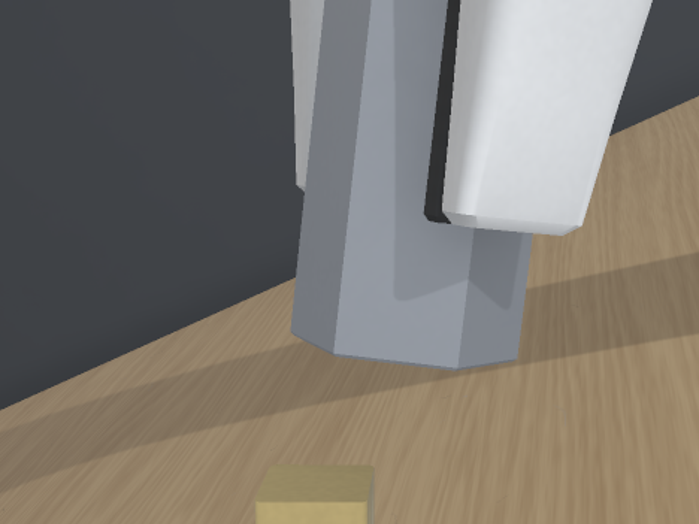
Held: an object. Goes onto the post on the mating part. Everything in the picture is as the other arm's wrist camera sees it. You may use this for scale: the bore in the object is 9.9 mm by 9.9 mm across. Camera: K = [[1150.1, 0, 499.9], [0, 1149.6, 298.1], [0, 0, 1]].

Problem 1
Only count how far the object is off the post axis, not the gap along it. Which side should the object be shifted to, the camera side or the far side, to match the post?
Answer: The camera side, 0.8 mm.
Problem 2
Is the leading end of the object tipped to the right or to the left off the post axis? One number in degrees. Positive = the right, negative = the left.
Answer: -6
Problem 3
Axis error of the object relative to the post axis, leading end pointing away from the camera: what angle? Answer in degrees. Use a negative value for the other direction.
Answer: -4
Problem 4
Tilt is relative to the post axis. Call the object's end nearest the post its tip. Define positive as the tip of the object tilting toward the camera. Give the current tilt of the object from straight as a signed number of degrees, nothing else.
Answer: 4
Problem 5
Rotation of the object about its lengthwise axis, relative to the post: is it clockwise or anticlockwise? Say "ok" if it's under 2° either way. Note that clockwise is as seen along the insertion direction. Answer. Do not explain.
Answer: clockwise
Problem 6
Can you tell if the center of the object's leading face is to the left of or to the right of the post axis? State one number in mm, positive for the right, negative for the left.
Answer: 7.6
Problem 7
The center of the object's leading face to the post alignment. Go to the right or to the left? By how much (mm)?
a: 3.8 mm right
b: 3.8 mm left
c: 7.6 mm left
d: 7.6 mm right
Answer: c
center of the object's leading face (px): (403, 348)
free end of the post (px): (316, 482)
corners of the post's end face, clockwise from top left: (270, 464), (374, 465), (366, 502), (253, 502)
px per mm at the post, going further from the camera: 4.0
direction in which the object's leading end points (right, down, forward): [-0.12, 0.99, 0.10]
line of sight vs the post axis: 70°
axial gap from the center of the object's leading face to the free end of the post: 11.9 mm
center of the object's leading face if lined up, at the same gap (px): (315, 351)
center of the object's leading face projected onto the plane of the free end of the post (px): (403, 477)
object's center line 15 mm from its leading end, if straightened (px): (404, 177)
